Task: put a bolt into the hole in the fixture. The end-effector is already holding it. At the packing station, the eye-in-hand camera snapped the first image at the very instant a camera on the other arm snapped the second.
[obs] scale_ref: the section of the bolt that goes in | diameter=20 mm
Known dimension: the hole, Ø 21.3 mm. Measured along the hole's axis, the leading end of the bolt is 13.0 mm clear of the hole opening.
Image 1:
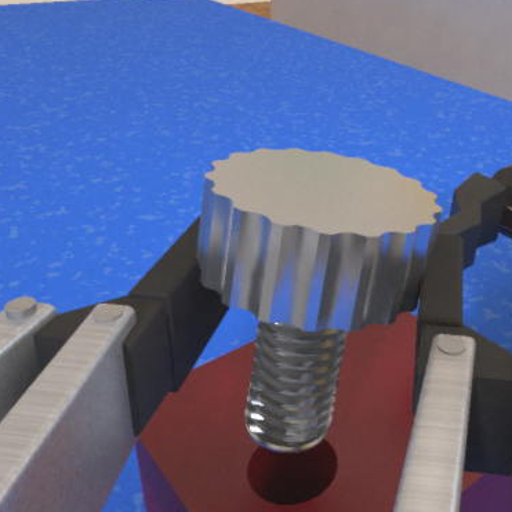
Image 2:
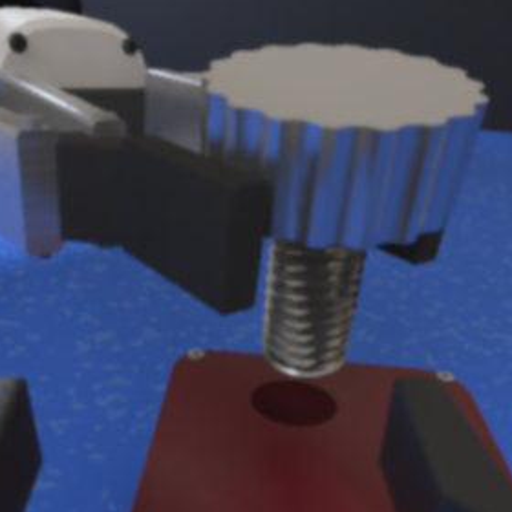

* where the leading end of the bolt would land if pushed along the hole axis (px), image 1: [288, 465]
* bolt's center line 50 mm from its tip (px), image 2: [334, 133]
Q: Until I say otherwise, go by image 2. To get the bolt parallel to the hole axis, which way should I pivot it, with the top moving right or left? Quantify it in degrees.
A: 0°
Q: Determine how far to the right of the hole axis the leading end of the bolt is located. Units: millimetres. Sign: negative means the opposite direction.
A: 0.6
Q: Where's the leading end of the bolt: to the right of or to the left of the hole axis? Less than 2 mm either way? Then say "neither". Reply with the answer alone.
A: neither
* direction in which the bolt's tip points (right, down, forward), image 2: [-0.02, 0.74, 0.67]
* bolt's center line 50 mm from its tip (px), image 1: [320, 225]
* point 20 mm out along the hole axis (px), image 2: [304, 327]
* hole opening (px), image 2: [293, 401]
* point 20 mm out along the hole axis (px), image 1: [290, 400]
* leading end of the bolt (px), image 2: [303, 353]
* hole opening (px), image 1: [292, 465]
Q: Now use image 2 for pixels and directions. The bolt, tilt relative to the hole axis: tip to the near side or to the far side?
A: far side
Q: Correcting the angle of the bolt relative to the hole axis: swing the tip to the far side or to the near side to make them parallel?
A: near side
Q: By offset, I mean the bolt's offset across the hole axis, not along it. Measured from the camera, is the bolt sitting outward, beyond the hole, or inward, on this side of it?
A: Outward
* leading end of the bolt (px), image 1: [287, 423]
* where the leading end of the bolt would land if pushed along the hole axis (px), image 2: [296, 400]
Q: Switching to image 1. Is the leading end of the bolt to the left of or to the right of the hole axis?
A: left
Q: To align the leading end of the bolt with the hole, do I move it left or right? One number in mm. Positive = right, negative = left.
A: 1.0
